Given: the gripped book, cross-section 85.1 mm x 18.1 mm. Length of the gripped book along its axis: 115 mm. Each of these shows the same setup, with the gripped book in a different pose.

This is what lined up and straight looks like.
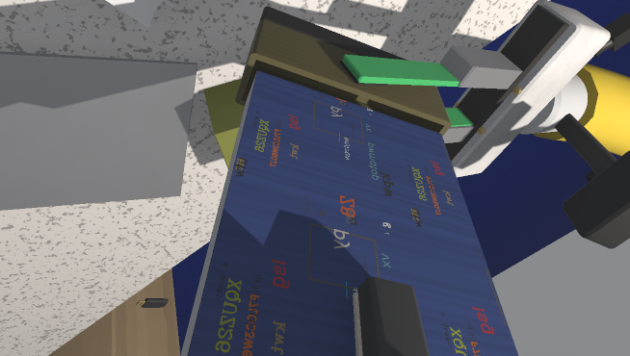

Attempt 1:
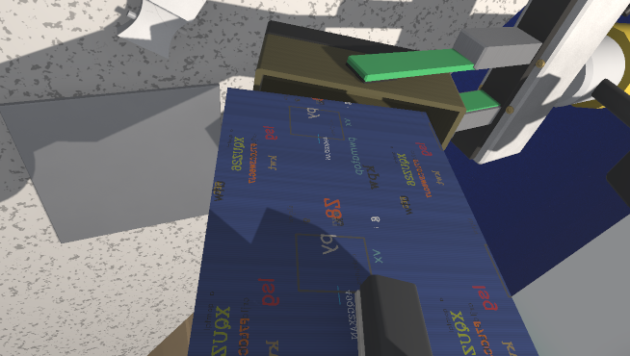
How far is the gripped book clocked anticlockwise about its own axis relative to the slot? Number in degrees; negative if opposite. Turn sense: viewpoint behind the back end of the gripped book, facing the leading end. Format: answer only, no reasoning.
0.1

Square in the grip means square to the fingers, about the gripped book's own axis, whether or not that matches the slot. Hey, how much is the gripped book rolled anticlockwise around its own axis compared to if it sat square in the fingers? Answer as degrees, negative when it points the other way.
9.9

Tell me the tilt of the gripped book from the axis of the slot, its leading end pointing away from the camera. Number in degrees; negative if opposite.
-1.6

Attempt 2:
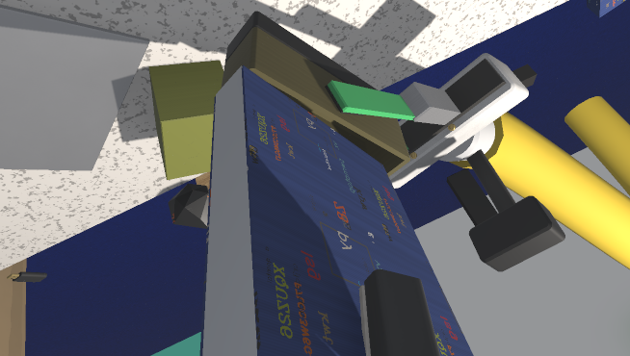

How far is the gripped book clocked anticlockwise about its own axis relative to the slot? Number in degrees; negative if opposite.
-5.7

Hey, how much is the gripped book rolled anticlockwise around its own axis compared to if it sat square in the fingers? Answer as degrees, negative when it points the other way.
-22.7

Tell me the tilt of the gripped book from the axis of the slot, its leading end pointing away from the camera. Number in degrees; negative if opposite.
7.6

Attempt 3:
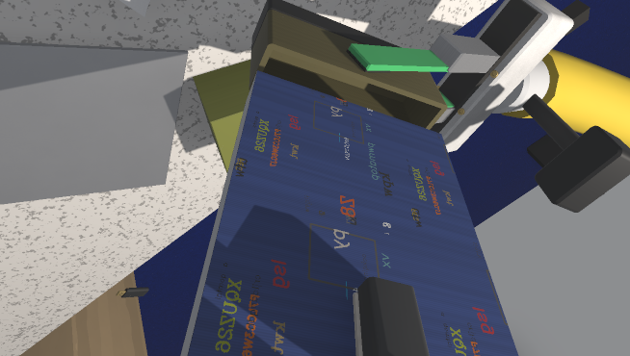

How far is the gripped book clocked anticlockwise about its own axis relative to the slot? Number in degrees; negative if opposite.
2.9

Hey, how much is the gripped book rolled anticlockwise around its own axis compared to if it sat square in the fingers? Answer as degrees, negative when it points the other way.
0.0

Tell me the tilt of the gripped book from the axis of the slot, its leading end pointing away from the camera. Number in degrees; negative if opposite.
3.9

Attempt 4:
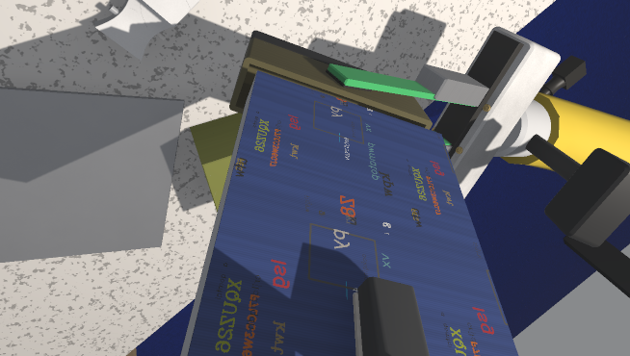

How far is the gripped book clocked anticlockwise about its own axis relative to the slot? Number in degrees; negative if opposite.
0.0

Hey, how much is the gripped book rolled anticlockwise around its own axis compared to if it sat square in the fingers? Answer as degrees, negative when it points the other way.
0.0

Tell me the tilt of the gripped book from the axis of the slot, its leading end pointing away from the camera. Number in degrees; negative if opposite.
-10.0

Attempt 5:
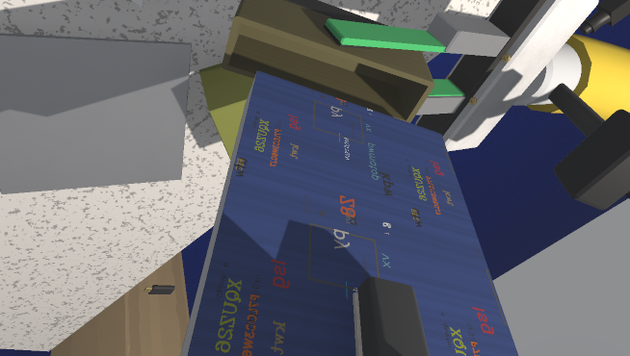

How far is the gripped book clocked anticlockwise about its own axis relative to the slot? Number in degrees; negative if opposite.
-2.0

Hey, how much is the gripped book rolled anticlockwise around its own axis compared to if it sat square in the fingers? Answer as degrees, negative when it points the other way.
0.0

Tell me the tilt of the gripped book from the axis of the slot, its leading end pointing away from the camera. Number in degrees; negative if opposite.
0.0

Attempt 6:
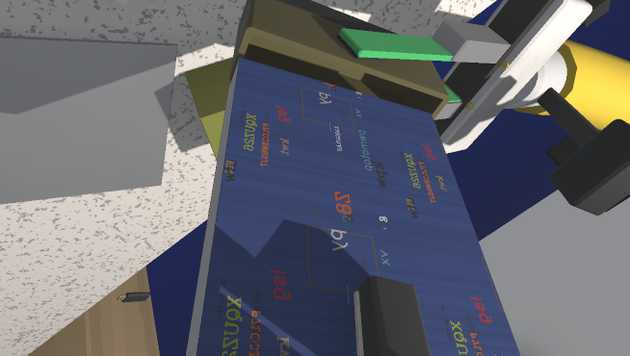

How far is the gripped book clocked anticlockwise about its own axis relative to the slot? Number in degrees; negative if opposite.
1.3

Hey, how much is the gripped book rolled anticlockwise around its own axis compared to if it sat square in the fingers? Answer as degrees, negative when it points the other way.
0.0

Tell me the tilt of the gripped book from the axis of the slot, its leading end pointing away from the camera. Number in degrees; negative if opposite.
-3.6

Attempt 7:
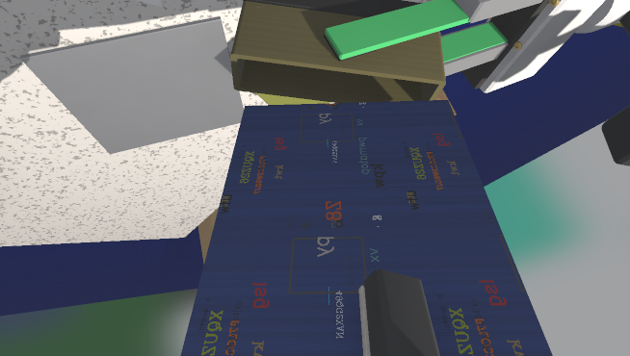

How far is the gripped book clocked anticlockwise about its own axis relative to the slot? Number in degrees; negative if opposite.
10.0

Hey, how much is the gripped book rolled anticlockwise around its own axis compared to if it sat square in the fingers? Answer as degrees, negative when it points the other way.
24.7

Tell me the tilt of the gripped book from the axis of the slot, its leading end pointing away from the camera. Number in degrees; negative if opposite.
20.4
